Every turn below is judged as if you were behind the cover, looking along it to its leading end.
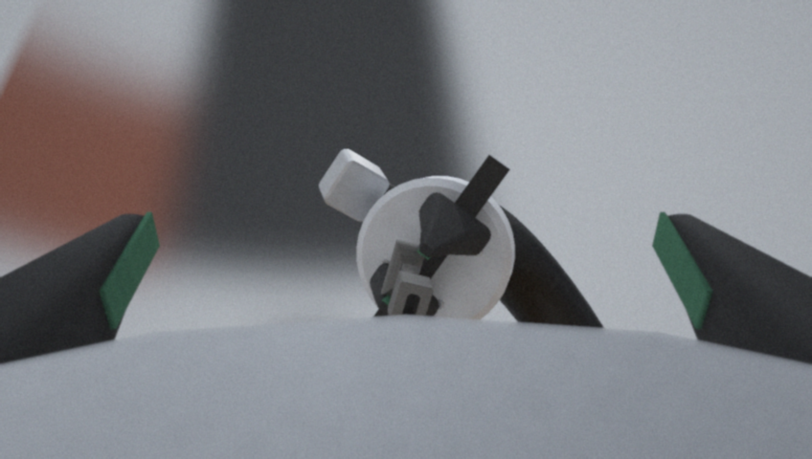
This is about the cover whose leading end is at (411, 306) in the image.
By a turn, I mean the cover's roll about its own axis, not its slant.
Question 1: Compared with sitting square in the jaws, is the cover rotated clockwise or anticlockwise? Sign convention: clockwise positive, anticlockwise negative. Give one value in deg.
+18
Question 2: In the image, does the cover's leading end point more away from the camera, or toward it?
toward
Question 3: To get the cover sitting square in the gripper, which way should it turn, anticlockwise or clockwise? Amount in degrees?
anticlockwise, 18°
